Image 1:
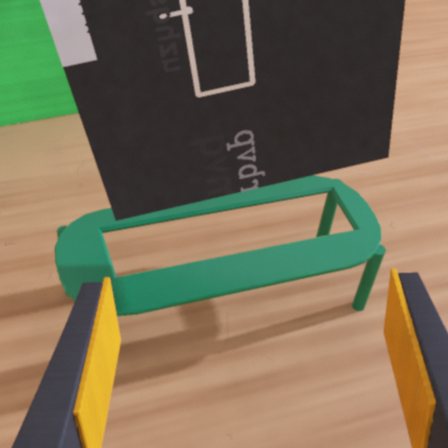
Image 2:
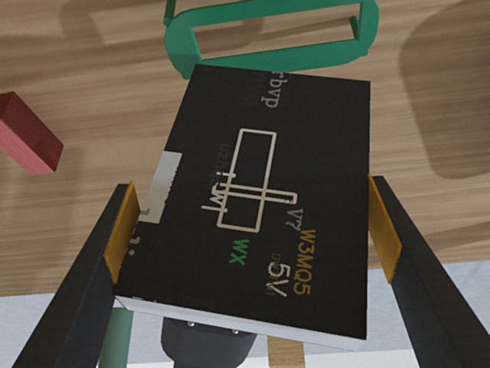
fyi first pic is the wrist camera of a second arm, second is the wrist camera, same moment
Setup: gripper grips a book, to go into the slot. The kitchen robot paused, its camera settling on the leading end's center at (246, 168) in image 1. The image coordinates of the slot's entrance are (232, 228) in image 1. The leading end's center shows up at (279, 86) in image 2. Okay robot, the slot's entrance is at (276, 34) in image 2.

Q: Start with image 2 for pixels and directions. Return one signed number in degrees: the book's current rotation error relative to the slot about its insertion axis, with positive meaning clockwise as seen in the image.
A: 7

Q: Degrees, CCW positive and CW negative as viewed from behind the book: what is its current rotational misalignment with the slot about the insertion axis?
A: -7°

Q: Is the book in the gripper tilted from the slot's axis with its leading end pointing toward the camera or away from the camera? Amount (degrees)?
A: 0°

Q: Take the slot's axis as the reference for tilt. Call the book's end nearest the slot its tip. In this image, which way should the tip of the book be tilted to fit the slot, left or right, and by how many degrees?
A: Left, 12 degrees

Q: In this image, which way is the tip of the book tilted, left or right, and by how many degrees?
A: Right, 12 degrees

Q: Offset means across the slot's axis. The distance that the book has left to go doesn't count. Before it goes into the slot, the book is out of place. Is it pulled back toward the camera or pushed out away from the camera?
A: Pushed out
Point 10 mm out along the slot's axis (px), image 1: (235, 206)
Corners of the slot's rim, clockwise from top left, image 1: (101, 229), (331, 188), (355, 227), (116, 274)
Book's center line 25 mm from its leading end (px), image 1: (239, 101)
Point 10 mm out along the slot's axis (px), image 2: (277, 46)
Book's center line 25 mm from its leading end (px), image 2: (272, 125)
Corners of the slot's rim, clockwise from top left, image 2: (192, 28), (360, 4), (357, 40), (201, 61)
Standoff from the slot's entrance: 31.6 mm
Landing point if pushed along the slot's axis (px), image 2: (275, 45)
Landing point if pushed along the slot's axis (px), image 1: (236, 242)

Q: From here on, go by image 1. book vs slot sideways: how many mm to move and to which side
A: 2.0 mm, left

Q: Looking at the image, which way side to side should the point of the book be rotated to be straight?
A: Left

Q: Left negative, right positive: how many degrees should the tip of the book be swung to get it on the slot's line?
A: -10°
